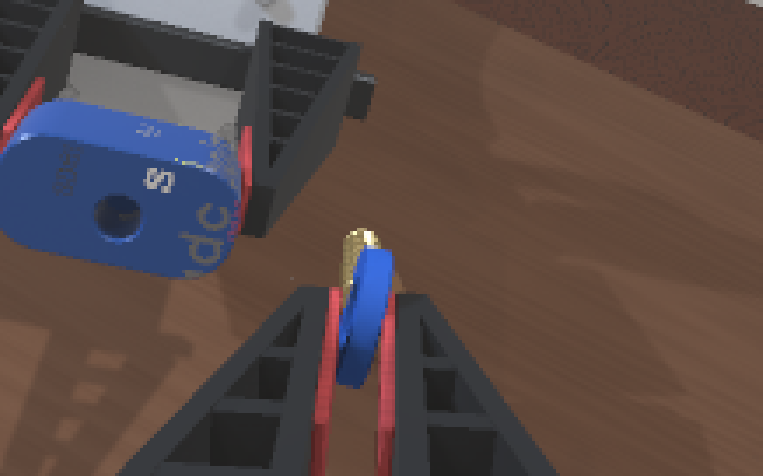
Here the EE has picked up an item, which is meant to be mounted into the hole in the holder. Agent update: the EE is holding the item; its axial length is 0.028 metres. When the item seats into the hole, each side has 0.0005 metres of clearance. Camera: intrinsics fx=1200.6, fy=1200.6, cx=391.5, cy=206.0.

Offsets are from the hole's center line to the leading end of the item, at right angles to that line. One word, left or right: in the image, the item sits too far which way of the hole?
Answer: right
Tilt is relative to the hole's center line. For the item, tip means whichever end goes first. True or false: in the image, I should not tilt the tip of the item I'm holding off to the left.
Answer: False
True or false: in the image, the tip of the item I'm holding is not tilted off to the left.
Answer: True
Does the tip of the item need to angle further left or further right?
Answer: Further left
